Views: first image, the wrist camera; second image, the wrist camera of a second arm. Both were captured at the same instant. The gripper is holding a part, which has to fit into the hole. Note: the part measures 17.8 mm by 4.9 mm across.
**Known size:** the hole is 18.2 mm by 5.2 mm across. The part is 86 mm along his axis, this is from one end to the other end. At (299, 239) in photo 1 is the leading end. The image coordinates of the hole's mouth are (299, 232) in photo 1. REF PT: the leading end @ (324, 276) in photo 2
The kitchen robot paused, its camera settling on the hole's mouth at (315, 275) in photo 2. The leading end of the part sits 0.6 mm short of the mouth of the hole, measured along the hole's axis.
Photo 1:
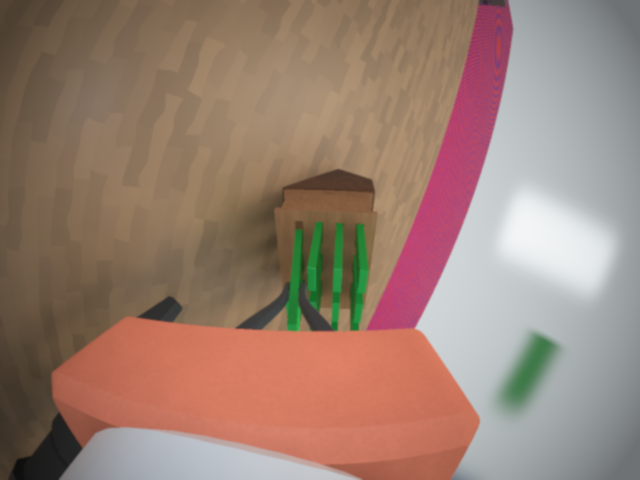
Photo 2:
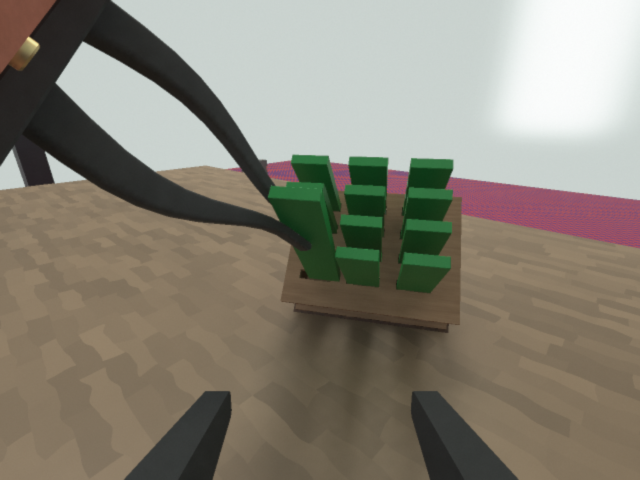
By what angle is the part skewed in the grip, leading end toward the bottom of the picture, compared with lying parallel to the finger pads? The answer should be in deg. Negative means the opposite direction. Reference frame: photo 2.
+1

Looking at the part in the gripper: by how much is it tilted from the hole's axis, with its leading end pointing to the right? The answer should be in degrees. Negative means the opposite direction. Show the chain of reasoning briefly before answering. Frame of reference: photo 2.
Leading end at (324, 276)
50 mm back along its center line: (311, 239)
If it were straight, that would be at (306, 249)
The difference has a component of 5.0 px to the right
At about 2.26 px/mm, that's 5.0 / 2.26 = 2.2 mm
Its tail end leans asin(2.2 / 50) = 3° that way, so its leading end points to the left
=> -3

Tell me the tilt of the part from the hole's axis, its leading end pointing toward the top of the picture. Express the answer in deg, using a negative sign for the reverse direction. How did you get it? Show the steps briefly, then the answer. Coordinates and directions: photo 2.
Leading end at (324, 276)
50 mm back along its center line: (311, 239)
If it were straight, that would be at (306, 249)
The difference has a component of 10.2 px toward the top of the picture
At about 2.18 px/mm, that's 10.2 / 2.18 = 4.7 mm
Its tail end leans asin(4.7 / 50) = 5° that way, so its leading end points toward the bottom of the picture
=> -5
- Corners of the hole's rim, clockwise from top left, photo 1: (295, 221), (302, 221), (303, 242), (296, 242)
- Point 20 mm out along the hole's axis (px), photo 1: (294, 247)
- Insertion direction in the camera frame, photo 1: [0.08, -0.54, 0.84]
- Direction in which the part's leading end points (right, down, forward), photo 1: [-0.02, -0.57, 0.82]
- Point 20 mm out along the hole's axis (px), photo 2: (308, 266)
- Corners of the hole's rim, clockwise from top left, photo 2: (301, 269), (331, 272), (330, 281), (299, 278)
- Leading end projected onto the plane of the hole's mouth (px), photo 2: (325, 276)
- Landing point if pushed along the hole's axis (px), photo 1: (299, 238)
